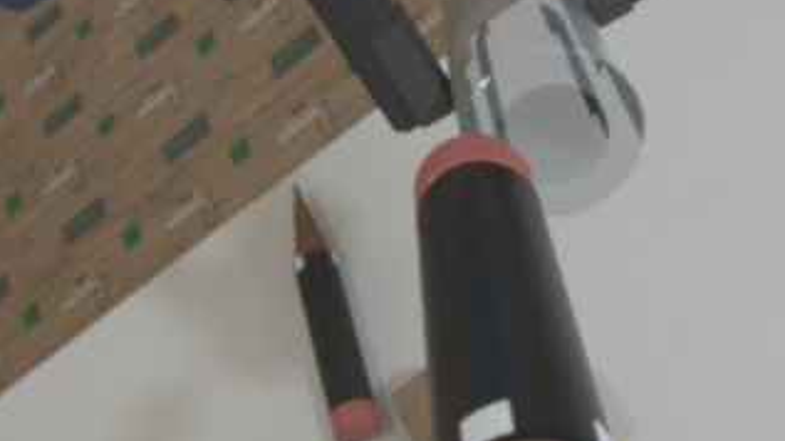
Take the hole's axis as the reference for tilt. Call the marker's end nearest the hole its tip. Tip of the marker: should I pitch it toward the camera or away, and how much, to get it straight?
Toward, 2.6°
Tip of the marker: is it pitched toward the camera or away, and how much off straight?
Away, 2.6°
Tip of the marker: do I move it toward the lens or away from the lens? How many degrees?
Toward the lens, 2.6°
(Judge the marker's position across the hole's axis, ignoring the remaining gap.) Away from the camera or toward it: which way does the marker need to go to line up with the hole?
away
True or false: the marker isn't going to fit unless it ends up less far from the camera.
False
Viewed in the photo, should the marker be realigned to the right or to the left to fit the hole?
Right
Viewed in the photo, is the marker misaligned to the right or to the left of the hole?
Left
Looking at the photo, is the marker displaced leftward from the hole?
Yes
